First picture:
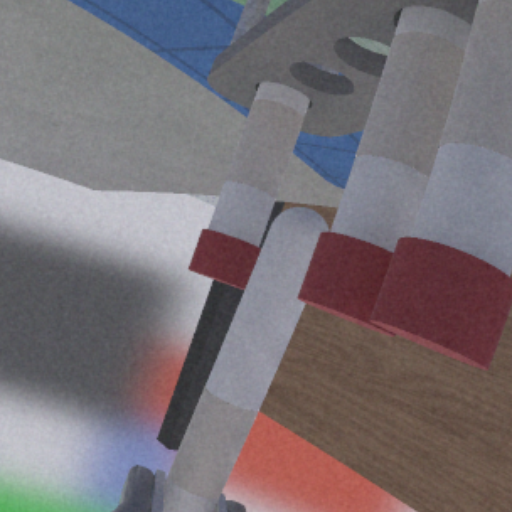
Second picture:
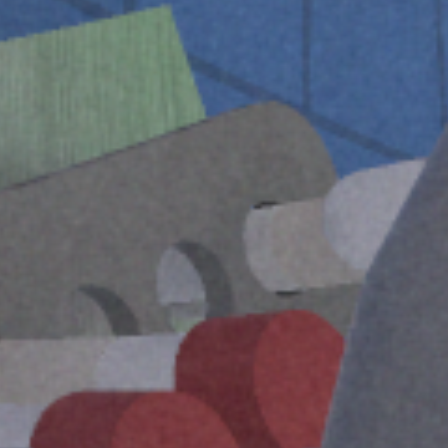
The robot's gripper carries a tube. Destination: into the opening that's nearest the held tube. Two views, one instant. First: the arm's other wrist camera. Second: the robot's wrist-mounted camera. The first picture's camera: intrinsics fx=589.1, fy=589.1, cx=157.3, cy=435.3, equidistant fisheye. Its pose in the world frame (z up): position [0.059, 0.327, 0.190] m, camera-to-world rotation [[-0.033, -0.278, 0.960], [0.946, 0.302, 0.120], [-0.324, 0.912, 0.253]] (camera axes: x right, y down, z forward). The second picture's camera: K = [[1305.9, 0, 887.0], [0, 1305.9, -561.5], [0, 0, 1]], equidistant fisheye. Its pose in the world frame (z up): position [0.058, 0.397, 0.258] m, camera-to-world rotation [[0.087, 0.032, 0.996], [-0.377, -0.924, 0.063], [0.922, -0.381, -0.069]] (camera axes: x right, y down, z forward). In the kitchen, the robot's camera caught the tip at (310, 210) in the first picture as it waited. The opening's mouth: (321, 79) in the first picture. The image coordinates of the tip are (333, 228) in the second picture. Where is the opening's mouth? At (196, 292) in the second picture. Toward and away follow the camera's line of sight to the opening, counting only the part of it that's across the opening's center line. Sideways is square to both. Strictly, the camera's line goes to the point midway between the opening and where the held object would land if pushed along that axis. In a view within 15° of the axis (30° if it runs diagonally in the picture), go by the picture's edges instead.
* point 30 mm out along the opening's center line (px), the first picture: (270, 226)
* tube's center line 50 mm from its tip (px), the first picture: (205, 458)
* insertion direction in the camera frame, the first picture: [0.32, -0.91, -0.25]
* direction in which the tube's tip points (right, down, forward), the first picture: [0.35, -0.88, -0.32]
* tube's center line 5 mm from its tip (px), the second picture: (372, 221)
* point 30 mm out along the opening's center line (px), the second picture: (402, 265)
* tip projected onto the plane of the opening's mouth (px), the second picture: (169, 251)
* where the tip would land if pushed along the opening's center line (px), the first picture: (351, 91)

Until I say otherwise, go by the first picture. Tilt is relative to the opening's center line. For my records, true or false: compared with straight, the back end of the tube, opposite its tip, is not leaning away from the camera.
False

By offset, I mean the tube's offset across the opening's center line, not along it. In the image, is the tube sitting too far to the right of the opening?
Yes

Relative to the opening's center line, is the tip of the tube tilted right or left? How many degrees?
right, 2.6°
